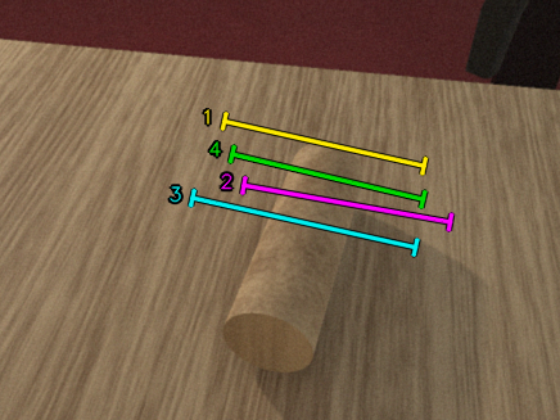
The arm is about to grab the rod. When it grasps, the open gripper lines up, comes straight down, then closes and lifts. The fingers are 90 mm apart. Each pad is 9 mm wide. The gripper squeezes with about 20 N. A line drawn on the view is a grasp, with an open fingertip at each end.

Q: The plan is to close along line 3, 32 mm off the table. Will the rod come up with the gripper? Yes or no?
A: No
